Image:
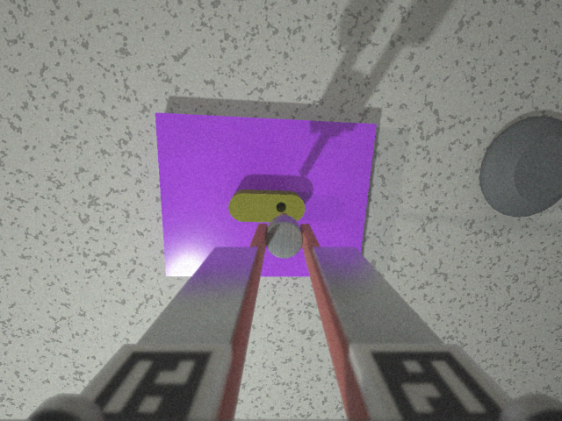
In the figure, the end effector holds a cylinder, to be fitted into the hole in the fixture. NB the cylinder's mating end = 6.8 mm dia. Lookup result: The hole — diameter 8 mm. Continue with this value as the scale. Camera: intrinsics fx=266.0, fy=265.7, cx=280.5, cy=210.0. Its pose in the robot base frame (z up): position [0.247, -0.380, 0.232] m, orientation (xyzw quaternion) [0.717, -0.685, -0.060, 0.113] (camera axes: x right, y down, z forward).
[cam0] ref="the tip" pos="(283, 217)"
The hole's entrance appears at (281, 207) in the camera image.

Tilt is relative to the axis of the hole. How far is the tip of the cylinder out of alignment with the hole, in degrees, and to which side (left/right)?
4 degrees, right
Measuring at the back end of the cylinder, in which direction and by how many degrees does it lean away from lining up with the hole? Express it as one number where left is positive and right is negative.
+4°
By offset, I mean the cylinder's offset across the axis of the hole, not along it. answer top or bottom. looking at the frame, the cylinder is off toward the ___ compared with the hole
bottom
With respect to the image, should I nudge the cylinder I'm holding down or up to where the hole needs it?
up
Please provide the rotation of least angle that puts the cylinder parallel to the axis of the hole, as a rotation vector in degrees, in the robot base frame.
[4, -5, 0]
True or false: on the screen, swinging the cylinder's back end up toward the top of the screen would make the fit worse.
True
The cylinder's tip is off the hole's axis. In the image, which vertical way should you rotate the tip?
Up
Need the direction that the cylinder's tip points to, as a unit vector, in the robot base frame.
[-0.08, -0.07, -0.99]
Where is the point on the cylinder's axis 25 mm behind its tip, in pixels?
(283, 225)
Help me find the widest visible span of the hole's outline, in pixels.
10
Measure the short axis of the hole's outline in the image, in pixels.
10
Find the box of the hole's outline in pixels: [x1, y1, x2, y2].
[276, 202, 286, 212]
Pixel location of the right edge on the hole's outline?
(286, 207)
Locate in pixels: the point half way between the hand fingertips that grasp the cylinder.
(283, 232)
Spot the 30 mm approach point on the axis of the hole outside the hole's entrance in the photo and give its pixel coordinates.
(284, 218)
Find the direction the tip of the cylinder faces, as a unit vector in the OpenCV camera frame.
[0.00, -0.16, 0.99]
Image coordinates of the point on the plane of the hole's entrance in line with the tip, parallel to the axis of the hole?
(281, 210)
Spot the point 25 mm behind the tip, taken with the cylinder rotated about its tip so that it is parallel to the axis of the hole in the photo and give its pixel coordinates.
(286, 228)
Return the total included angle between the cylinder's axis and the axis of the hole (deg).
6
